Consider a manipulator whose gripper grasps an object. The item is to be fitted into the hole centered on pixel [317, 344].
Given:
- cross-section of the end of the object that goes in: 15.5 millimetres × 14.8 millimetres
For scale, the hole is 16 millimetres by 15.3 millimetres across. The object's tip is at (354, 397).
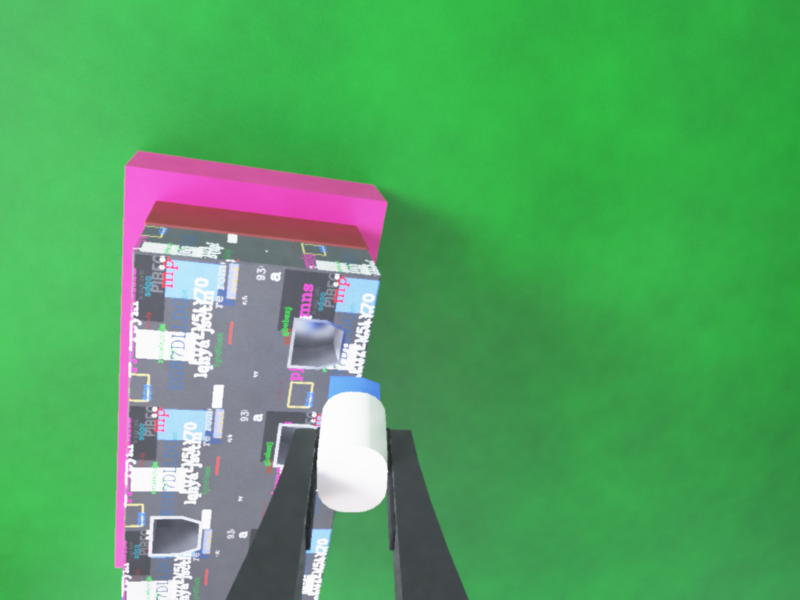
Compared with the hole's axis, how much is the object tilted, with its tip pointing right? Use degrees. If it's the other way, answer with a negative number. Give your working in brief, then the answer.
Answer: Tip at (354, 397)
30 mm back along its center line: (352, 462)
If it were straight, that would be at (372, 460)
The difference has a component of 19.6 px left
At about 3.84 px/mm, that's 19.6 / 3.84 = 5.1 mm
Its tail end leans asin(5.1 / 30) = 10° that way, so its tip points right
So: 10
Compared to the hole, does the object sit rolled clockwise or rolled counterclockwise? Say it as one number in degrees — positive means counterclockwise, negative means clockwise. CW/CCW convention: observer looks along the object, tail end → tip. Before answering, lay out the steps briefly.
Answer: Across its tip, its midline runs from (330, 397) to (378, 398)
Matched to the hole, that would run from (330, 394) to (378, 401)
So it's rolled about 8° counterclockwise
So: 8
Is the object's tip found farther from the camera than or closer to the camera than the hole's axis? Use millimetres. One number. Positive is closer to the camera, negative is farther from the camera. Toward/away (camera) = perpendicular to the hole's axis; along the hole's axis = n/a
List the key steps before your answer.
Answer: Tip at (354, 397), hole at (317, 344)
Gap along the axis ≈ 16.5 mm
Pushed straight in, it lands at (346, 370)
Its miss has a component of 32.4 px farther from the camera
Scale that way ≈ 2.66 px/mm
Offset = 32.4 / 2.66 = 12.2 mm
So: -12.2
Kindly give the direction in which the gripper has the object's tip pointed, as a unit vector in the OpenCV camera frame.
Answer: [-0.05, -0.42, 0.91]
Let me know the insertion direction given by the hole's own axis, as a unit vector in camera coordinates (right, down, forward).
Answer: [-0.22, -0.40, 0.89]
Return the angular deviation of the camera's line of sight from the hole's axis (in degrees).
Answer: 29°
